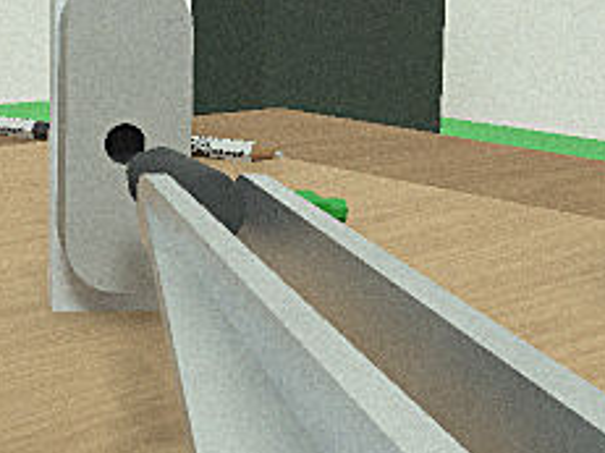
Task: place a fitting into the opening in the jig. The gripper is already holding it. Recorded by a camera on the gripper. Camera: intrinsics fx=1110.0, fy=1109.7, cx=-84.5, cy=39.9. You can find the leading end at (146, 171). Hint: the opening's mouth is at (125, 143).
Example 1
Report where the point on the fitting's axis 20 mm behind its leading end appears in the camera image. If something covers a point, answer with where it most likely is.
(179, 191)
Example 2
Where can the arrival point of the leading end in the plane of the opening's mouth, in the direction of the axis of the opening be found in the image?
(116, 145)
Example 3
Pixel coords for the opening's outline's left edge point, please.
(104, 144)
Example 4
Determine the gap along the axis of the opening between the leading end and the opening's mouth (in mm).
24.9 mm
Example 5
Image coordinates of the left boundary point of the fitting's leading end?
(125, 171)
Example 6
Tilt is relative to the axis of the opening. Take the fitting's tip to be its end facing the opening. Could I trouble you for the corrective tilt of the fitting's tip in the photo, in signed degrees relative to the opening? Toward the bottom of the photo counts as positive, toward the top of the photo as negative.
-3°
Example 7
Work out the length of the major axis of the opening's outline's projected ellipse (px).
42 px
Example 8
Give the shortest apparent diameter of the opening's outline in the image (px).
40 px
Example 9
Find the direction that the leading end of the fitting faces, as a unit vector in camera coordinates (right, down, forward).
[-0.04, -0.03, 1.00]
